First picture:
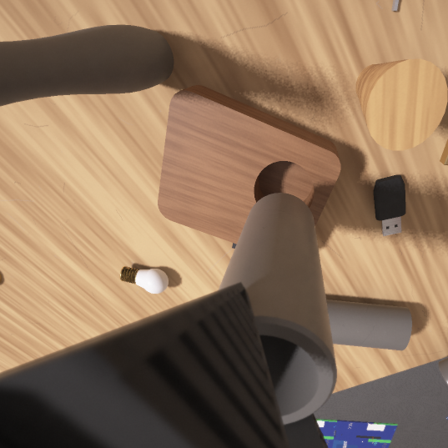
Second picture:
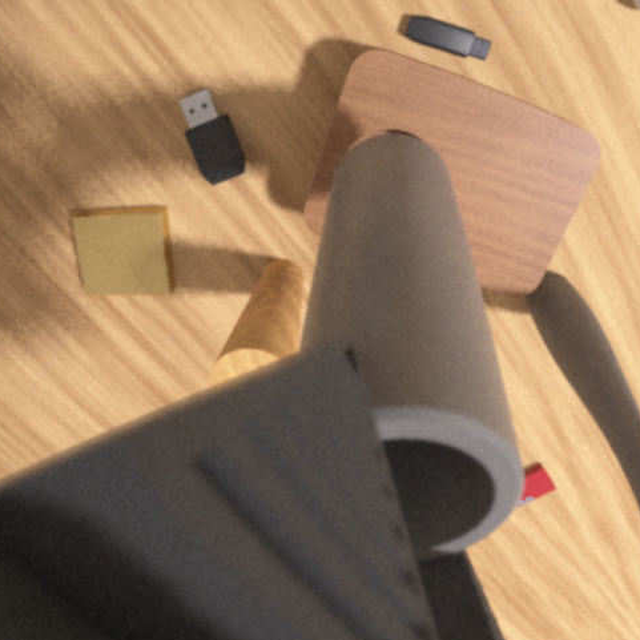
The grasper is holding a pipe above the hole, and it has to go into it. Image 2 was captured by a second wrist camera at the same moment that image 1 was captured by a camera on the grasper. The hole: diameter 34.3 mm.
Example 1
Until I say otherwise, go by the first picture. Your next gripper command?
Swing the pipe's rear end 7 degrees to the far side, pivoting on its tip. Shift the pipe 0.0011 m left and 0.0051 m to the near side. Then guide it straight in.
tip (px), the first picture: (280, 228)
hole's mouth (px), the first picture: (283, 193)
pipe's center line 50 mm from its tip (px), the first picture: (275, 271)
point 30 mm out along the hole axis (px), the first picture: (280, 214)
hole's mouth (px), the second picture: (389, 176)
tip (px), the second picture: (391, 189)
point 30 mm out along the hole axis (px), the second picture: (392, 201)
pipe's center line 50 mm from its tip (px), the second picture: (394, 278)
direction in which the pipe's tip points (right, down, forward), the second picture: [-0.04, -0.68, 0.73]
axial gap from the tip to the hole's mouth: 0.0352 m
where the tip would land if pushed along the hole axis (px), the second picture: (388, 162)
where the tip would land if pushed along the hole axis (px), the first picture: (284, 202)
